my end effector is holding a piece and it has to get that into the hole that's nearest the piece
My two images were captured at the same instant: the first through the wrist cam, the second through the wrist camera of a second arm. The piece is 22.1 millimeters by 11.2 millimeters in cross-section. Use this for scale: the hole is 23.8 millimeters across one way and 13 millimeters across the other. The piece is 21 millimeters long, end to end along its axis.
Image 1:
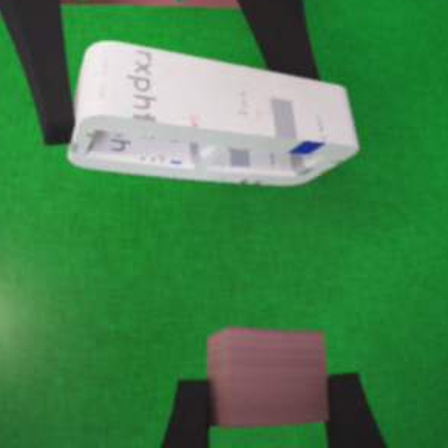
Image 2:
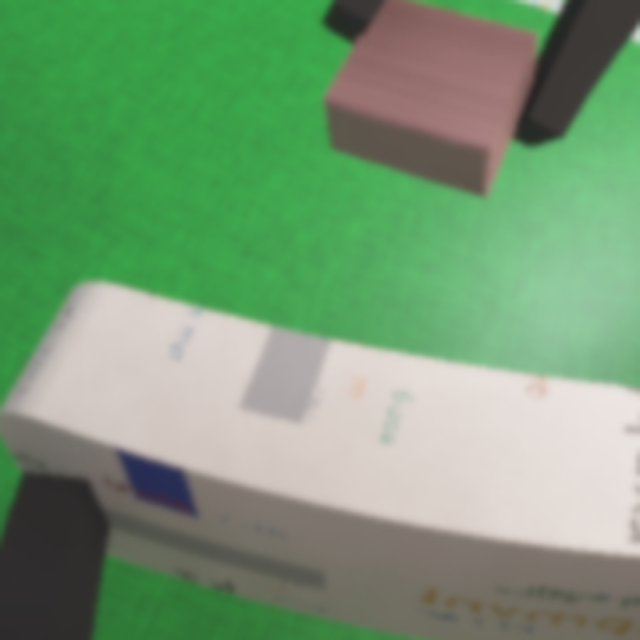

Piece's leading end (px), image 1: [265, 333]
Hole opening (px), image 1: [264, 163]
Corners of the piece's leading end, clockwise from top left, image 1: [210, 334], [230, 325], [320, 330], [295, 339]
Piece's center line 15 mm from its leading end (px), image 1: [268, 400]
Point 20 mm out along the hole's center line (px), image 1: [273, 244]
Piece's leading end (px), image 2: [404, 151]
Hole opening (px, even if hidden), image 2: [277, 407]
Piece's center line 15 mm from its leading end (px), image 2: [446, 66]
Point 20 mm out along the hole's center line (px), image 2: [331, 263]
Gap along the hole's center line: 40.2 mm
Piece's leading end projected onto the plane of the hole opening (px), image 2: [315, 419]
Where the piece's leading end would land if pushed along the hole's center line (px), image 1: [249, 163]
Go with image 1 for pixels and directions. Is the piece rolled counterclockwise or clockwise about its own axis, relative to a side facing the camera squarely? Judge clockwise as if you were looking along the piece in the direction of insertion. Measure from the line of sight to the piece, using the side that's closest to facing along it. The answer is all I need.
Clockwise
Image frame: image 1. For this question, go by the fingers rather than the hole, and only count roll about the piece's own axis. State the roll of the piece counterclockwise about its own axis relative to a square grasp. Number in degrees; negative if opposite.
-25
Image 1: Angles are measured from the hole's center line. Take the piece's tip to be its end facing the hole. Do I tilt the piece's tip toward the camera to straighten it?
Yes.
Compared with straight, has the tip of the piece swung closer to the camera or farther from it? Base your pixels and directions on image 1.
farther
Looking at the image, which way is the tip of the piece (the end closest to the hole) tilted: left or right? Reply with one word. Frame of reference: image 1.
right
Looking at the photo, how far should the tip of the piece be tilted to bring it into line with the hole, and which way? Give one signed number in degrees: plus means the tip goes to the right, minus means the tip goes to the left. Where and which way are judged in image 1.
-3°
